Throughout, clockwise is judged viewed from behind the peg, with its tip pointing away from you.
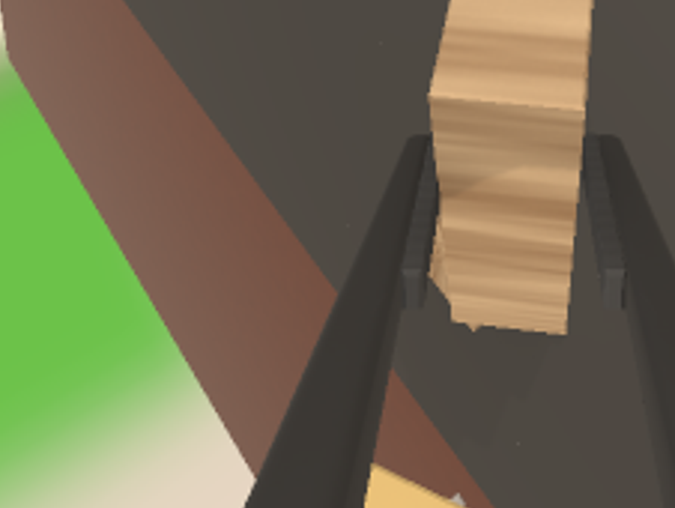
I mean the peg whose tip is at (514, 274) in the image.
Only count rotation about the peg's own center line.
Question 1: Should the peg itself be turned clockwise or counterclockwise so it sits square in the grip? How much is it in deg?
counterclockwise, 7 degrees
